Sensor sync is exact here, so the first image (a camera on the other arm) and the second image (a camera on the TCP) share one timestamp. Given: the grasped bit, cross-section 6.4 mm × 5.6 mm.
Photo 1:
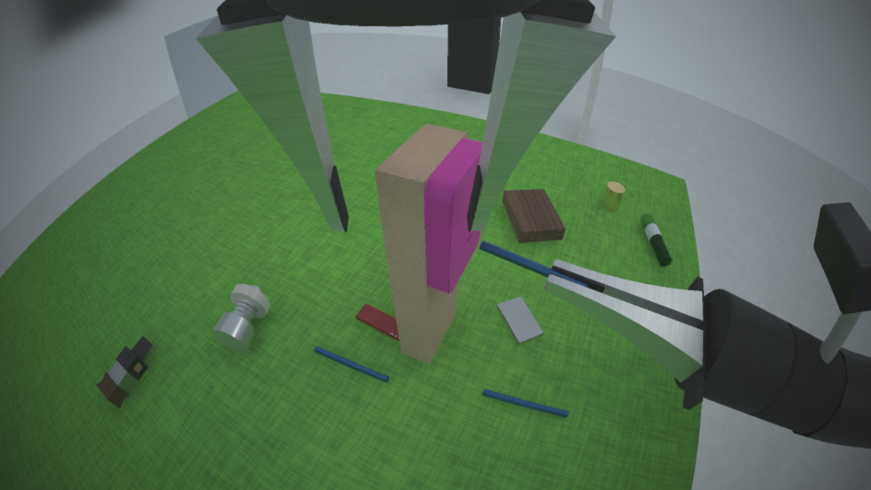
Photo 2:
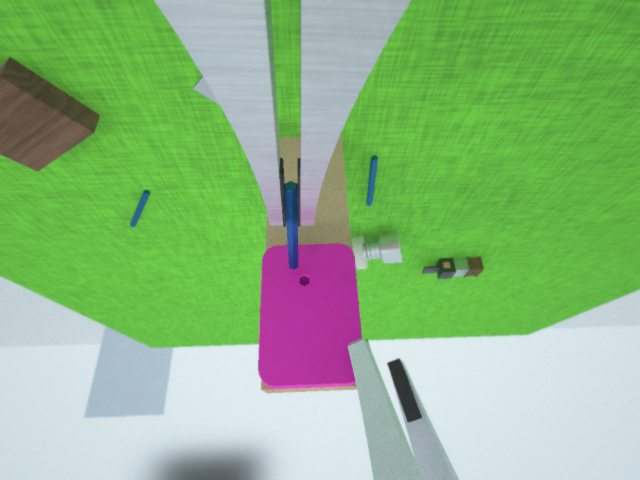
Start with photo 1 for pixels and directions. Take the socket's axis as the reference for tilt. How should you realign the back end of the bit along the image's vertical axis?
Tilt it up

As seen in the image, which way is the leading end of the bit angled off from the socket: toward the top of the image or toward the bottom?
top

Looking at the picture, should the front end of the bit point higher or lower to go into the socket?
lower

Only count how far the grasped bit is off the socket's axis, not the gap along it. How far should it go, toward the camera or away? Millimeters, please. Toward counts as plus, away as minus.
+9 mm
